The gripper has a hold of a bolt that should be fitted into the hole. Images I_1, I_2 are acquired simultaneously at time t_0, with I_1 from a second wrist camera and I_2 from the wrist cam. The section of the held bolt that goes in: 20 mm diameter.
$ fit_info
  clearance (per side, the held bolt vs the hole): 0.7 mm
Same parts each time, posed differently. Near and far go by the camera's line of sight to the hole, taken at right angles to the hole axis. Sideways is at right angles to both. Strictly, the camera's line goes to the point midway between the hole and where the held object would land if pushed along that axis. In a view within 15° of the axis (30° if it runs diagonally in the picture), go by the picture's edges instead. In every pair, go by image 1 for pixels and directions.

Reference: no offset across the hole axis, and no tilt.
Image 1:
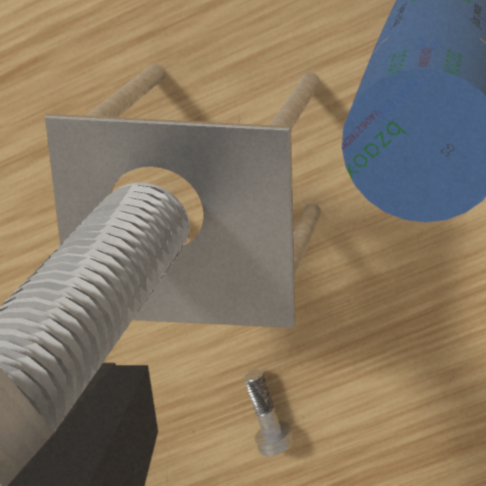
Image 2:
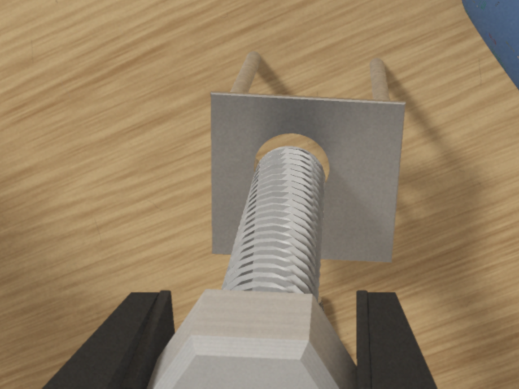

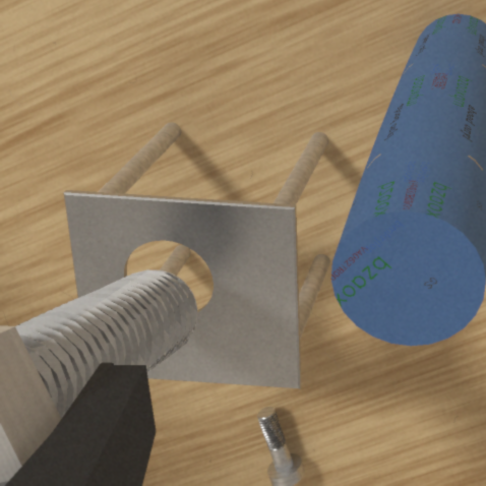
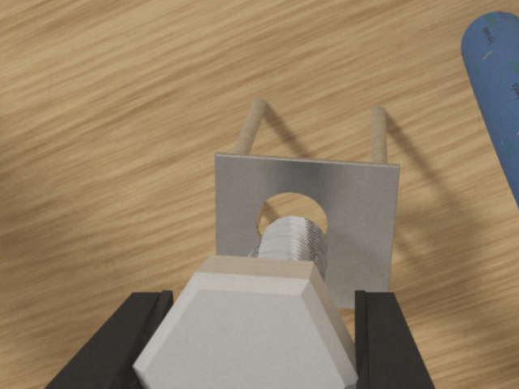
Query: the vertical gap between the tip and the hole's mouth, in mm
13.3
